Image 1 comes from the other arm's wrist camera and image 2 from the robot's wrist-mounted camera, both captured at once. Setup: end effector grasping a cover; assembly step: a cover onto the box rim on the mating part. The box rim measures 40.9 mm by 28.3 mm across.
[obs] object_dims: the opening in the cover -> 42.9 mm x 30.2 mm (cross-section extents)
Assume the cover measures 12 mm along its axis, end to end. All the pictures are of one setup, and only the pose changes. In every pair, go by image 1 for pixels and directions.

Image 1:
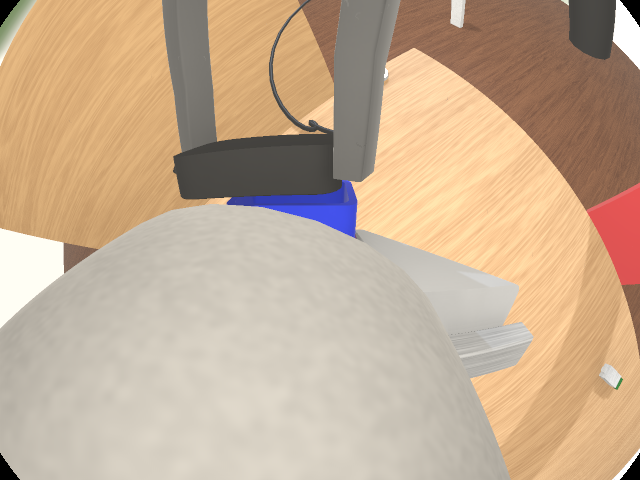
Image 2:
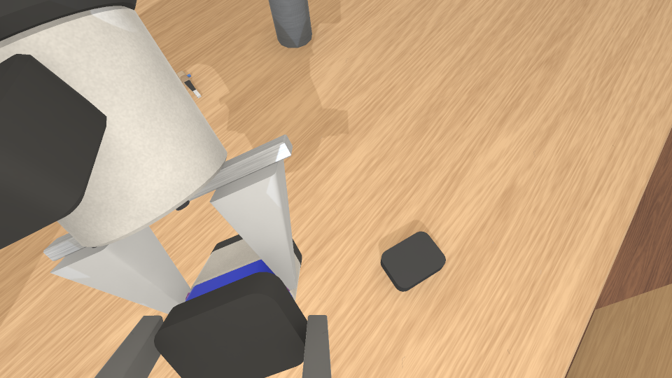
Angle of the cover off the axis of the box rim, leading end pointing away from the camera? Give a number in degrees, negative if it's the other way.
0.0
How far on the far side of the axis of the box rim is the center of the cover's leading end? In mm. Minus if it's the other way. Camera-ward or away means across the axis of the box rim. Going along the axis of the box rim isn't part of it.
-3
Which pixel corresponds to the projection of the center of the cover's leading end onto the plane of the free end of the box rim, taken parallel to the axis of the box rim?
(265, 195)

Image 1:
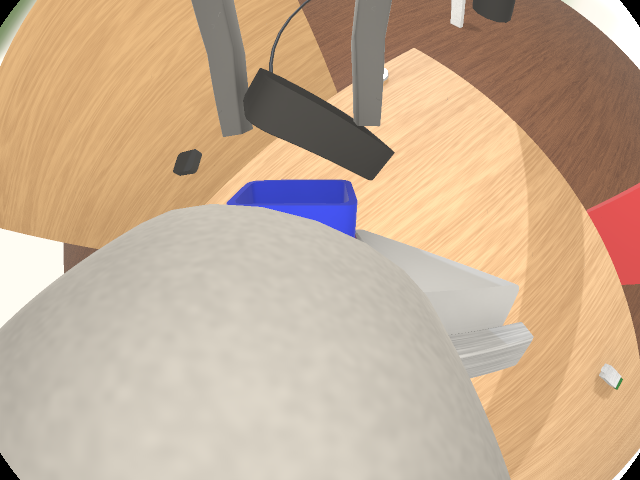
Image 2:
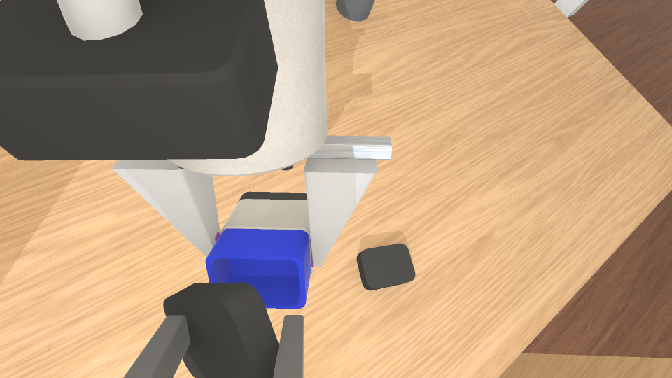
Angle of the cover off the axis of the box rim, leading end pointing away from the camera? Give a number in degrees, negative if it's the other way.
10.3
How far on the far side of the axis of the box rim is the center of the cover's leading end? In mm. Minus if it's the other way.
4
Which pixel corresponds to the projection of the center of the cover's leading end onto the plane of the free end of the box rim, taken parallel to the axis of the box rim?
(309, 186)

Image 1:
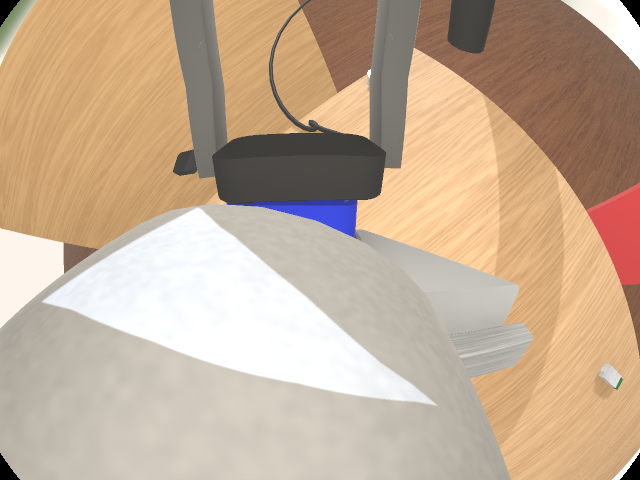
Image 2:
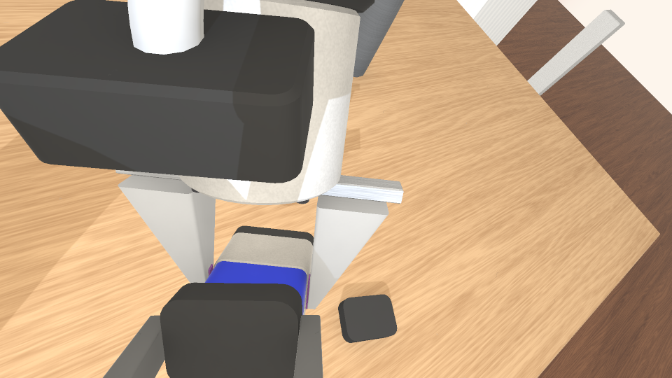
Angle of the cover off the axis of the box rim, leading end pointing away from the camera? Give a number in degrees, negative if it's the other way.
5.1
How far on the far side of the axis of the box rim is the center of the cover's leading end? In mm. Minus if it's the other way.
-3
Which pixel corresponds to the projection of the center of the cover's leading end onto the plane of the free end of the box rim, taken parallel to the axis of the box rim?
(299, 192)
